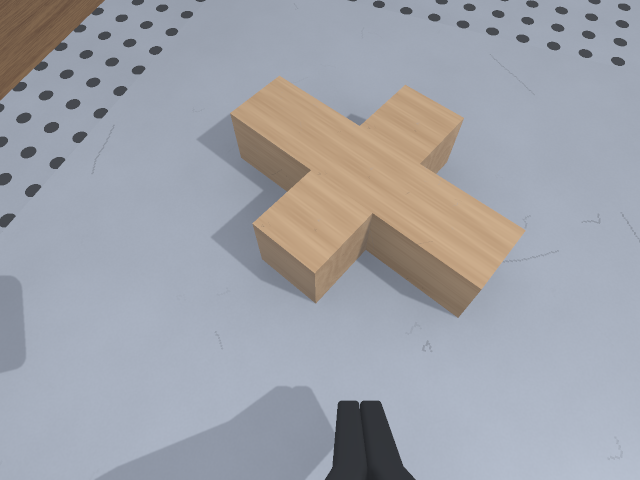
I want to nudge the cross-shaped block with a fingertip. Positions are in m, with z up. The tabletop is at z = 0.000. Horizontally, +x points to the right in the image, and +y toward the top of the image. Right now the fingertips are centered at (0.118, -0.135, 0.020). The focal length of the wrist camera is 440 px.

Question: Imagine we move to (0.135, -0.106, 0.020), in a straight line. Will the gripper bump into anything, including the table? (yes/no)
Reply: no

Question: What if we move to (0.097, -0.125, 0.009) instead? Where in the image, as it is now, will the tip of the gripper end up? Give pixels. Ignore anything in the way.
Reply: (286, 396)
